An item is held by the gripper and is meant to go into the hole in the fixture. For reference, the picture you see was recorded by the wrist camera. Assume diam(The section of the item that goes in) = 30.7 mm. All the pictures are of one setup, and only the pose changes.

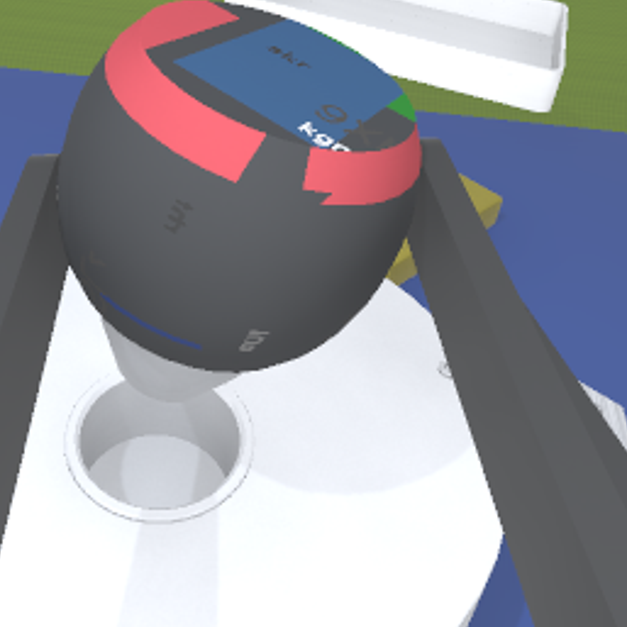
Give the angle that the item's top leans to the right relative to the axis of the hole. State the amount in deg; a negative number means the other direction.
+12.2
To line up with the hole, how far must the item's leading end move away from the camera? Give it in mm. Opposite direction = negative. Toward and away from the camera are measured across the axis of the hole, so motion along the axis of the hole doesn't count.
+7
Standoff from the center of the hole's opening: 29 mm

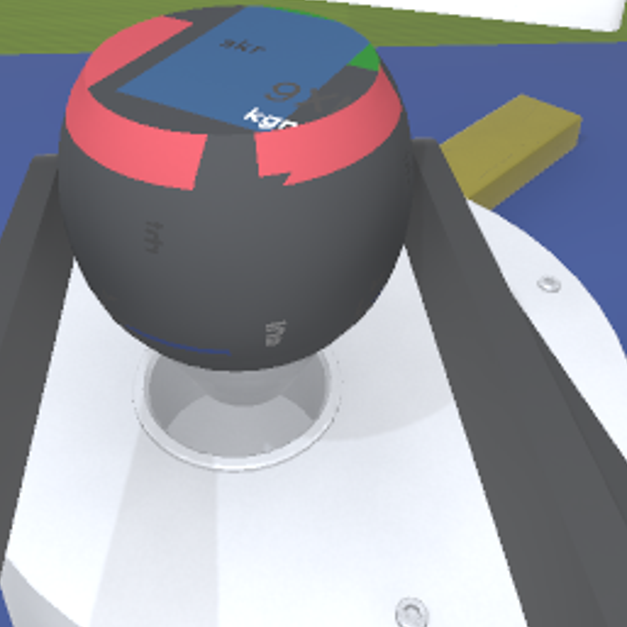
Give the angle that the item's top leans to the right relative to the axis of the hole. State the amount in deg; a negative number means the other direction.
0.0
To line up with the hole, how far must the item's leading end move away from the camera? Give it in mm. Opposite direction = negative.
+1
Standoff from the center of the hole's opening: 4 mm

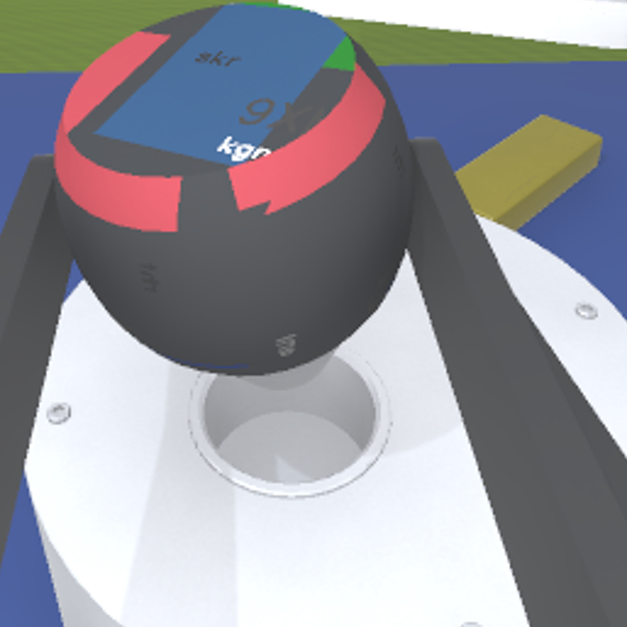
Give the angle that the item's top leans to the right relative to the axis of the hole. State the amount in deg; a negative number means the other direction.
-9.8
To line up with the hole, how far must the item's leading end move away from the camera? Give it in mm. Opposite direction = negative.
-3
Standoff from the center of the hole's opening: 13 mm

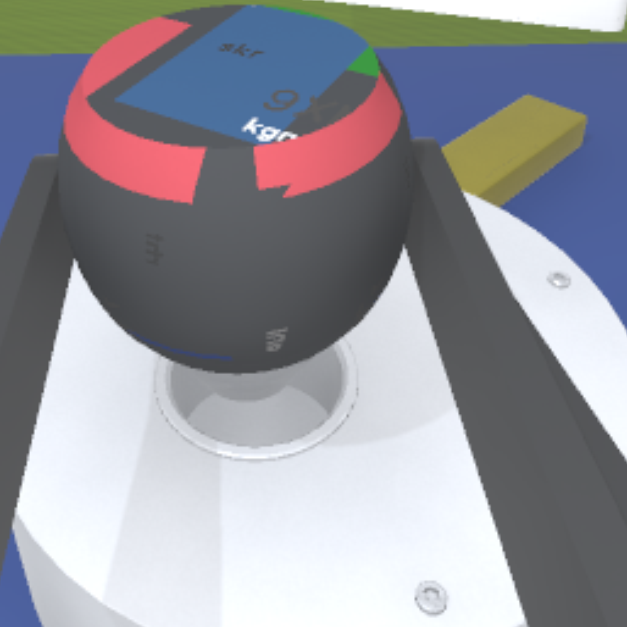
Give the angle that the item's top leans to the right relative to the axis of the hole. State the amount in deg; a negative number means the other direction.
-0.7
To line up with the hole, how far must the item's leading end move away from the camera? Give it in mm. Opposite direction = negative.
+3
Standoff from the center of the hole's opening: 6 mm

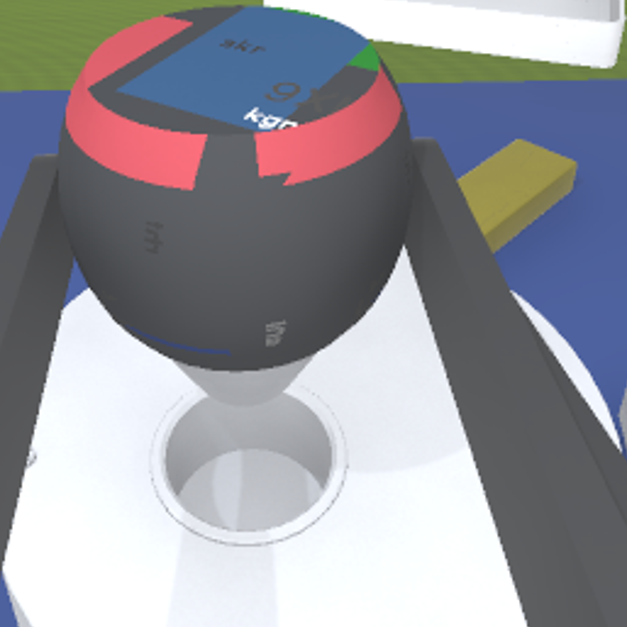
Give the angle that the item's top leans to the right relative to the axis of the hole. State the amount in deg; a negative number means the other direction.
0.0
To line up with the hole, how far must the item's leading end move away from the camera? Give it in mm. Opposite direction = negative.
0
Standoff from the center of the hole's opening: 24 mm
